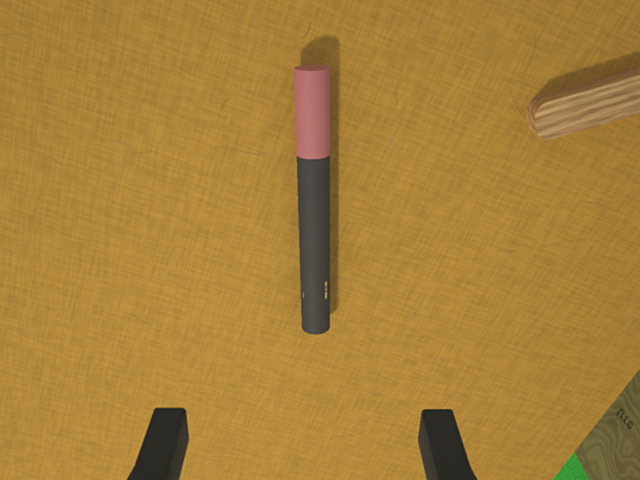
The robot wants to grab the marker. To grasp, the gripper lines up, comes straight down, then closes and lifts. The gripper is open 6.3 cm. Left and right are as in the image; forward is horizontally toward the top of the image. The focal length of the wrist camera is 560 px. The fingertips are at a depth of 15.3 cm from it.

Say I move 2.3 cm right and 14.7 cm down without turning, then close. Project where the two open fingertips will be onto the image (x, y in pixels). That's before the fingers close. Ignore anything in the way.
(290, 208) and (414, 210)

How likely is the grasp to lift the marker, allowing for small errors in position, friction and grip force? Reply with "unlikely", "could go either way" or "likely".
likely
